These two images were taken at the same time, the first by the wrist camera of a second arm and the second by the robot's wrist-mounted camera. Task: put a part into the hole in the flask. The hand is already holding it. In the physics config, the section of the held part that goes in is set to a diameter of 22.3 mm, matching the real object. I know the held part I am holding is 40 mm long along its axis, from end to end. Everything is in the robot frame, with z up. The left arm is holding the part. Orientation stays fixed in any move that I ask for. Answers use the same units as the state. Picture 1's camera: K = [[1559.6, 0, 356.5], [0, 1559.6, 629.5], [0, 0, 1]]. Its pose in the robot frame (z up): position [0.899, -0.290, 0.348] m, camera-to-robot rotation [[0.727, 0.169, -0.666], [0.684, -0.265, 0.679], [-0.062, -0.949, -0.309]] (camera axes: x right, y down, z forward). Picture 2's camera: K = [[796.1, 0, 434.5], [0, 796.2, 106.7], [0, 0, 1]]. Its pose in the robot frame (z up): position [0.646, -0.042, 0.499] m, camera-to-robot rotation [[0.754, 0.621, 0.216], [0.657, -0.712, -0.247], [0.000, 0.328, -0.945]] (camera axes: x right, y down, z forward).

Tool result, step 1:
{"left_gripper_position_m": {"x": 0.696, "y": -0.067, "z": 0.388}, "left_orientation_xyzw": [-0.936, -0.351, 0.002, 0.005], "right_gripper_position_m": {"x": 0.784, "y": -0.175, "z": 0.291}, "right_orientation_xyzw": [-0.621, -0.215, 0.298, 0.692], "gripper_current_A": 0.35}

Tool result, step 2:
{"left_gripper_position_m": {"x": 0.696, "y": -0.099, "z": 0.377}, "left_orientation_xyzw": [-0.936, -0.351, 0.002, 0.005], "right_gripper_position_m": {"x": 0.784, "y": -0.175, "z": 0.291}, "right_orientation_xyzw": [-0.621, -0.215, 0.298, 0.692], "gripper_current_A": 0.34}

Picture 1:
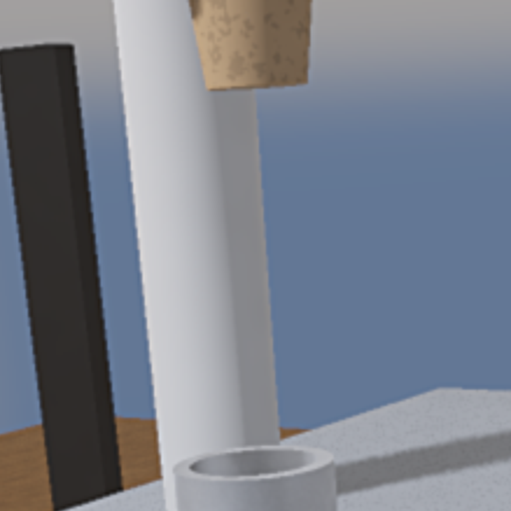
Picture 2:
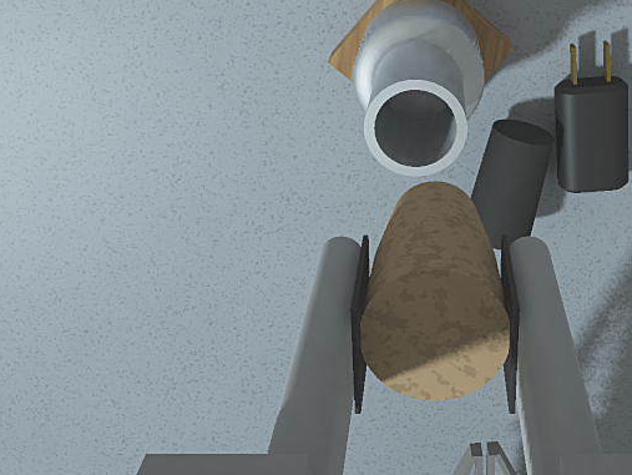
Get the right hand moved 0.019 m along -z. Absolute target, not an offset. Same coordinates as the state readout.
{"x": 0.784, "y": -0.175, "z": 0.272}
